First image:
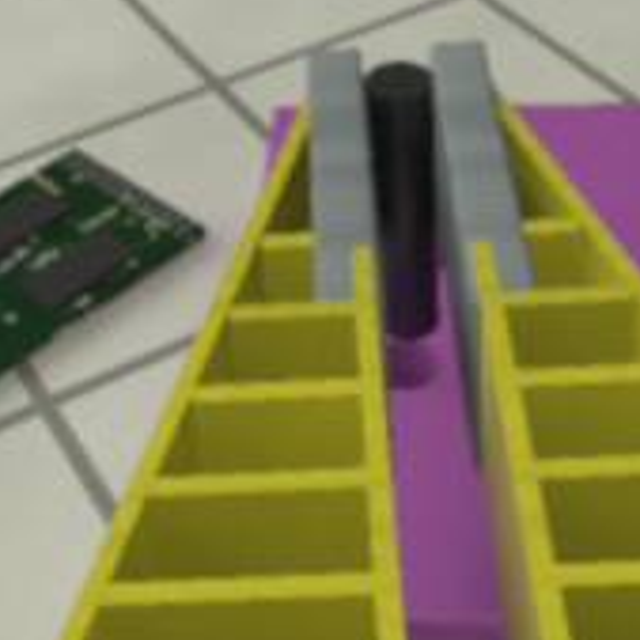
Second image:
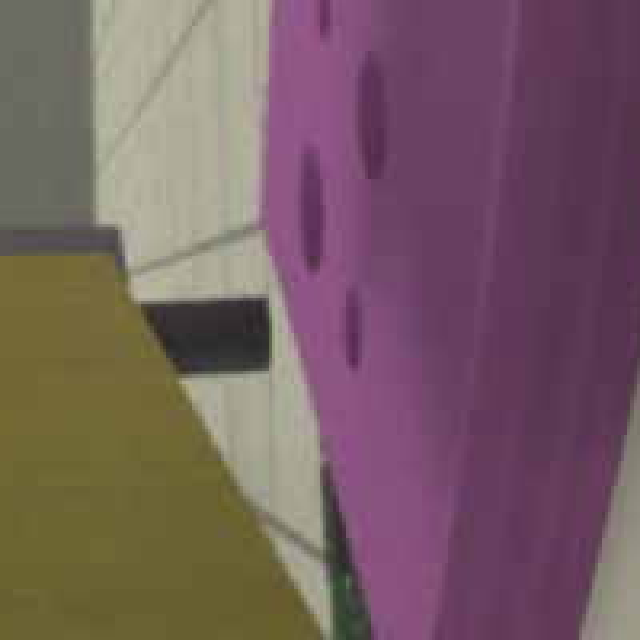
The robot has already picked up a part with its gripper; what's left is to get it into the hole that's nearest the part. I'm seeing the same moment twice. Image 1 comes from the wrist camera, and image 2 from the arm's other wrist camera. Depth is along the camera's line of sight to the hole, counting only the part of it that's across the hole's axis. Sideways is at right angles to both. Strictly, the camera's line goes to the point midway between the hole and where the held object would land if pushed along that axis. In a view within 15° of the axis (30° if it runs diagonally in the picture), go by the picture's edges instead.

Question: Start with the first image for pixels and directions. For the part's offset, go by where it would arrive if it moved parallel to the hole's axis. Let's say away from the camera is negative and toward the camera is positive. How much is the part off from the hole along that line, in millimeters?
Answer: +0.9 mm

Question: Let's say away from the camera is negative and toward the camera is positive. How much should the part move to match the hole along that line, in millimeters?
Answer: -0.9 mm

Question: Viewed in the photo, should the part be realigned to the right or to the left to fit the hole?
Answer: Left

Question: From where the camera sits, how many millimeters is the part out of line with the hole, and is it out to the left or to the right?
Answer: 0.6 mm, to the right
